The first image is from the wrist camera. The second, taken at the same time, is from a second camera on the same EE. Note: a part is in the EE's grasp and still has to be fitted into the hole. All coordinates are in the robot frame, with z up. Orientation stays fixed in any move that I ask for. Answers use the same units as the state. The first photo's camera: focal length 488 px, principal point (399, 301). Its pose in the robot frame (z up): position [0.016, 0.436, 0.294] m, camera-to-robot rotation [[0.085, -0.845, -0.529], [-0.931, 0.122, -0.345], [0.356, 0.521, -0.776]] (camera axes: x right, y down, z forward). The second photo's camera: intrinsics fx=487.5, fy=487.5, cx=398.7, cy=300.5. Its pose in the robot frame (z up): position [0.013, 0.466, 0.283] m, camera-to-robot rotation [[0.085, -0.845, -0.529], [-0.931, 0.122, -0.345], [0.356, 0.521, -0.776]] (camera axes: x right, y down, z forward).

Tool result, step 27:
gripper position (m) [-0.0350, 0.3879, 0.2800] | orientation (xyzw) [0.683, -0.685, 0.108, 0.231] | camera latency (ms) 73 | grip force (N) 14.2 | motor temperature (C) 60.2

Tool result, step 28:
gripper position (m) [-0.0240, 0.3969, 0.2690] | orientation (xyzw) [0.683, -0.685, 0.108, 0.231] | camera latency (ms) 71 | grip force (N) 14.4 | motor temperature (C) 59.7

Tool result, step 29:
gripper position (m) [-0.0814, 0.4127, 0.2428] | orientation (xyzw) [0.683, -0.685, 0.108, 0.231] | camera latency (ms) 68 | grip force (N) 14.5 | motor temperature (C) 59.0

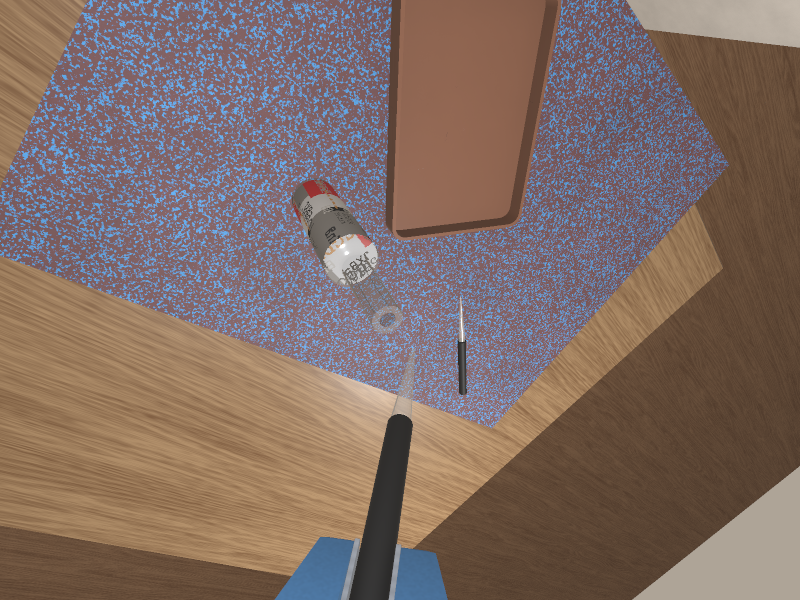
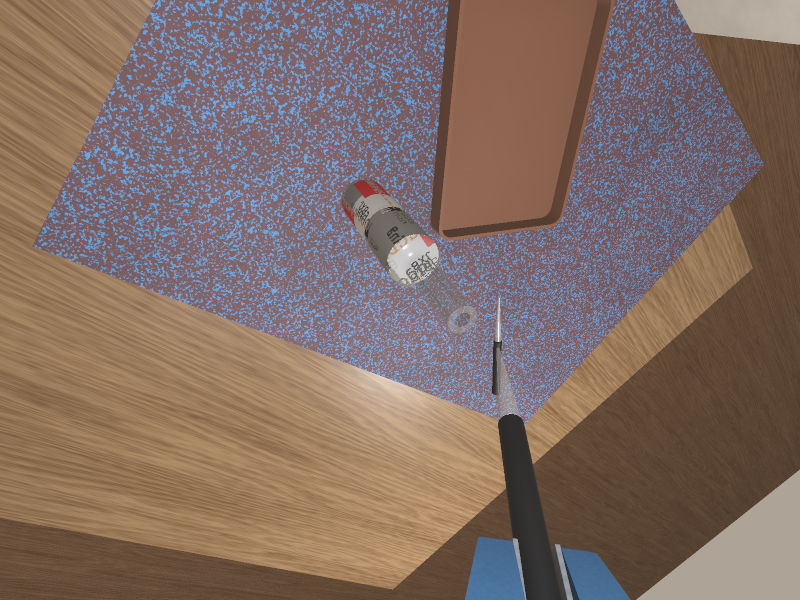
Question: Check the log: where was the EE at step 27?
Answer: [-0.0350, 0.3879, 0.2800]
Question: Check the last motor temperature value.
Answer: 59.0 C
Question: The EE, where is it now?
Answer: [-0.0814, 0.4127, 0.2428]
